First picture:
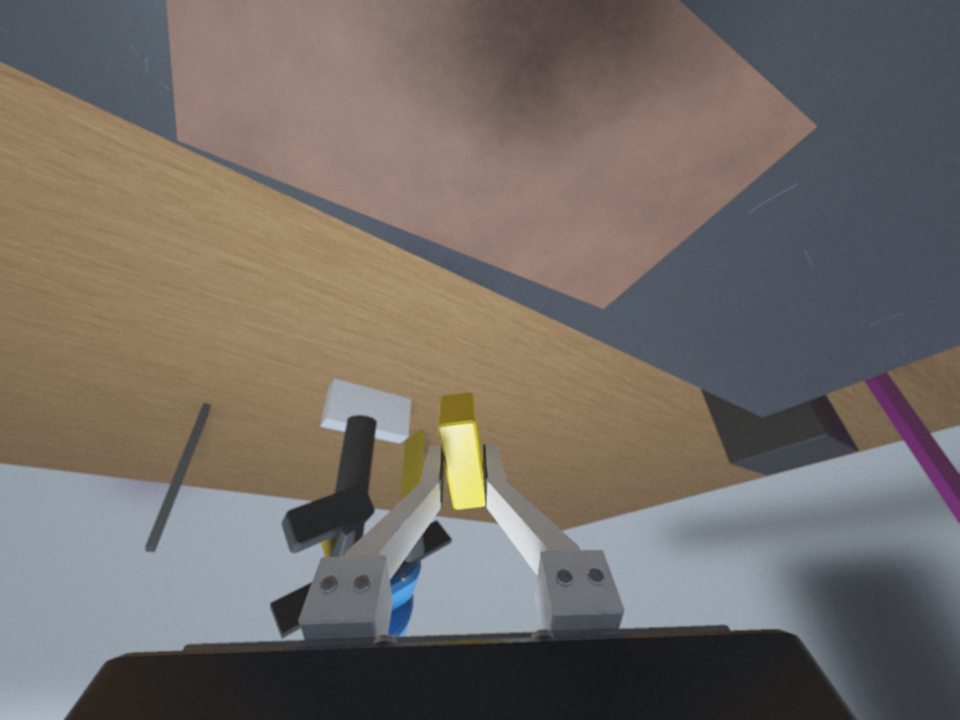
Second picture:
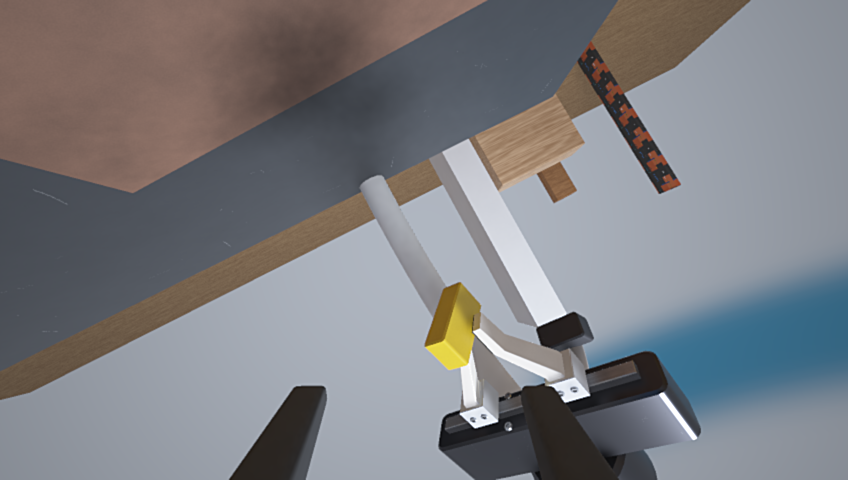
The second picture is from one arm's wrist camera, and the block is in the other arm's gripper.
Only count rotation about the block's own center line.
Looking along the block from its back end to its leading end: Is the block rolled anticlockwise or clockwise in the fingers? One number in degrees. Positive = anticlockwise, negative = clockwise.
8
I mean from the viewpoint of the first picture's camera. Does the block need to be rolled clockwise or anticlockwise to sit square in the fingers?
Clockwise
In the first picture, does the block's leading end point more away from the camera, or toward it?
Away
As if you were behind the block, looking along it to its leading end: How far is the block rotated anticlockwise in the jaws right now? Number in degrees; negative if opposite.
8
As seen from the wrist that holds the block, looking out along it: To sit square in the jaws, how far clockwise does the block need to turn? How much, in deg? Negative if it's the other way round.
8
